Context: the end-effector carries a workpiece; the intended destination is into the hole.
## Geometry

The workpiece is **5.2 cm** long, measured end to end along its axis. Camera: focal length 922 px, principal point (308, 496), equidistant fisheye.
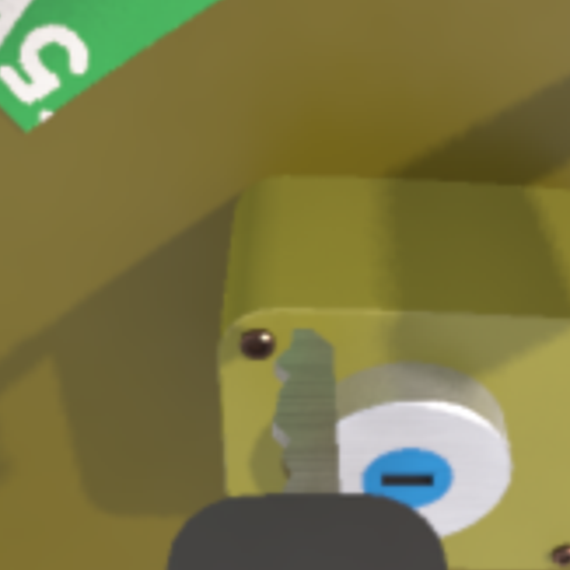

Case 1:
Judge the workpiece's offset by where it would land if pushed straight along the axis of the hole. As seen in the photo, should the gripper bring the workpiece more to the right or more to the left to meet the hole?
It should bring it more to the right.

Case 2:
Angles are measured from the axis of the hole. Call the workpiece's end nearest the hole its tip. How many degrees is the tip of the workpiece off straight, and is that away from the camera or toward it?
4°, toward the camera

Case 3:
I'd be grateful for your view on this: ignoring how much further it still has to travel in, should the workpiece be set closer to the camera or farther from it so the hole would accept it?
farther

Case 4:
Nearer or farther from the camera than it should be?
nearer

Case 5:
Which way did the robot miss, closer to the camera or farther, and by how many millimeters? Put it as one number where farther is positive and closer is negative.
-28 mm
